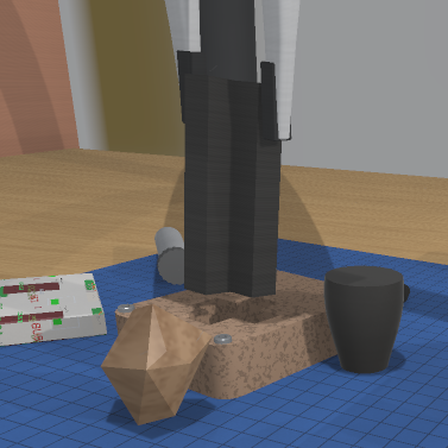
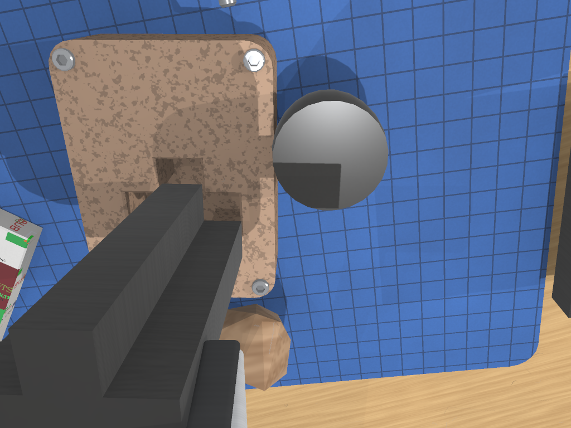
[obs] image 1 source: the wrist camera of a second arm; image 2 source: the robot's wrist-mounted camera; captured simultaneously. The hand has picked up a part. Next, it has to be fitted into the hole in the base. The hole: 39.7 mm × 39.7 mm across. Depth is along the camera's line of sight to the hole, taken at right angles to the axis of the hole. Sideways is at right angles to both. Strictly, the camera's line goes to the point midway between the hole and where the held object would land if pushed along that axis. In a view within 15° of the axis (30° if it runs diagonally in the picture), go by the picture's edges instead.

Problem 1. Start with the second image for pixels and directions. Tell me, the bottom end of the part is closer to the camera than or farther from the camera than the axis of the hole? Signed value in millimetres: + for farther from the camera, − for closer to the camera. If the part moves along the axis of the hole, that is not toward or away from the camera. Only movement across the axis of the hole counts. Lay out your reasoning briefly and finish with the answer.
The second image: tip at (185, 238), hole at (183, 214)
The first image: tip at (231, 287), hole at (234, 308)
Let g be the gap along the axis, d the offset away from the second image's camera, and s the offset to the right in the second image
s ≈ 4.4 mm
In the second image it looks 6.7 mm out along the axis: 0.49 g + 0.87 d - 0.02 s = 6.7
In the first image it looks 8.9 mm out along the axis: 0.95 g - 0.07 d - 0.3 s = 8.9
Solving: g = 10.9 mm, d = 1.7 mm
Answer: 1.7
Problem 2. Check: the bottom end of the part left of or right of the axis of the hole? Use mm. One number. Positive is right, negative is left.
4.4
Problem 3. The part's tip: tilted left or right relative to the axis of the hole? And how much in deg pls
3° right
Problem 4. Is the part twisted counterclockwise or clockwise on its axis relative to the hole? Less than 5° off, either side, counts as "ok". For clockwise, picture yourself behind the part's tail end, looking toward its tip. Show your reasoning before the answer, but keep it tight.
Across its tip, its midline runs from (130, 237) to (241, 239)
Matched to the hole, that would run from (130, 237) to (241, 239)
So it's rolled about 0°
Answer: ok
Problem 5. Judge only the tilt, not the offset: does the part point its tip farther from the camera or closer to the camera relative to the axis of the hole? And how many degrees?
6° farther
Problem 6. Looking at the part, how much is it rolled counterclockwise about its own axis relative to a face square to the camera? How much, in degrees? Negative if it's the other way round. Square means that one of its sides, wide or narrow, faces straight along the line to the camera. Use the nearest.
32
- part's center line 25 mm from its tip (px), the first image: (233, 227)
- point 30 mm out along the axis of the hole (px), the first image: (229, 239)
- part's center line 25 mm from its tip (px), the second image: (164, 272)
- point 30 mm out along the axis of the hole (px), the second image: (159, 259)
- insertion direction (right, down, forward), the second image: [0.04, -0.44, 0.90]
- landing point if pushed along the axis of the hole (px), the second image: (192, 223)
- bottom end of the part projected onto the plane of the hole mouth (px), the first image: (233, 311)
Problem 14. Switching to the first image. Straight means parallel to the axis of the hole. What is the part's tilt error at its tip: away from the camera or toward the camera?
The tip is off by 4° toward the camera.
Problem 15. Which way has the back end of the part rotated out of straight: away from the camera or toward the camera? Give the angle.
Away from the camera, 4°
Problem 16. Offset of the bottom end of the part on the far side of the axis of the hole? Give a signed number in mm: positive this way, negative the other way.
-4.6
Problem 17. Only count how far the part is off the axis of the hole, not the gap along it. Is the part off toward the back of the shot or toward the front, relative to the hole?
Toward the front
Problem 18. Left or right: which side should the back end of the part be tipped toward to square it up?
Left
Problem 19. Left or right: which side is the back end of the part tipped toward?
Right
